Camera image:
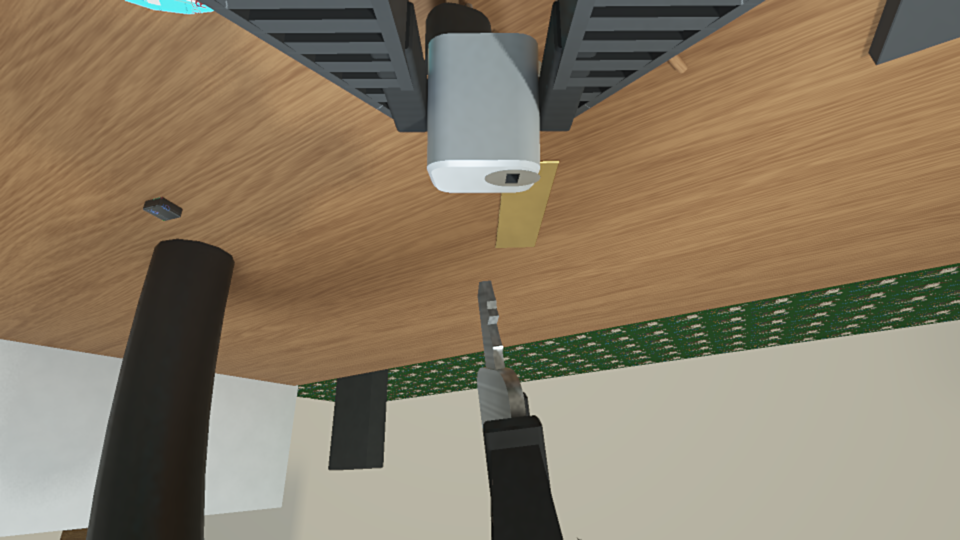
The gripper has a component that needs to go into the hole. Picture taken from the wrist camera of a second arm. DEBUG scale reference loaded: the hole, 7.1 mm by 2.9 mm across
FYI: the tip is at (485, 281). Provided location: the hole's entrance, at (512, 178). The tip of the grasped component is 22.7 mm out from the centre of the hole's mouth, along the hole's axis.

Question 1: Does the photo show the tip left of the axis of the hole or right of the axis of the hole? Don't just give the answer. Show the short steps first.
Tip at (485, 281), hole at (512, 178)
Gap along the axis ≈ 22.7 mm
Pushed straight in, it lands at (484, 183)
Its miss has a component of 27.5 px left
Scale that way ≈ 4.42 px/mm
Offset = 27.5 / 4.42 = 6.2 mm
So: left
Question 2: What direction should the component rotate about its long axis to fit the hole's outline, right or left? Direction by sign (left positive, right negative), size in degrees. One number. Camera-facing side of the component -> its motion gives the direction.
20
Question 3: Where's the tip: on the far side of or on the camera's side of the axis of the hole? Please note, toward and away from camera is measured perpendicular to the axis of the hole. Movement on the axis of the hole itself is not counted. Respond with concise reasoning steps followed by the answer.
Tip at (485, 281), hole at (512, 178)
Gap along the axis ≈ 22.7 mm
Pushed straight in, it lands at (484, 183)
Its miss has a component of 4.3 px away from the camera
Scale that way ≈ 1.32 px/mm
Offset = 4.3 / 1.32 = 3.3 mm
So: far side
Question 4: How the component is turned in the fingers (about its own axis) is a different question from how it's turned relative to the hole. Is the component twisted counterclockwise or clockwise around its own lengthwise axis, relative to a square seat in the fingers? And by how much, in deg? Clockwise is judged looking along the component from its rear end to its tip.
clockwise, 20°
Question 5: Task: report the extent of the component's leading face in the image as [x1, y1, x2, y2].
[479, 280, 491, 282]
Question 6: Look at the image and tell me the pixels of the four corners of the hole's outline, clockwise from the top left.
(506, 173), (520, 173), (517, 183), (504, 183)
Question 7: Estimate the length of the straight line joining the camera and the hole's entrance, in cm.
9.7 cm
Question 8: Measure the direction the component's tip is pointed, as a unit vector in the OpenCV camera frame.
[-0.12, -0.99, 0.11]
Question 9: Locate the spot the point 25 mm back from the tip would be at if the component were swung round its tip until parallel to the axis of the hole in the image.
(485, 394)
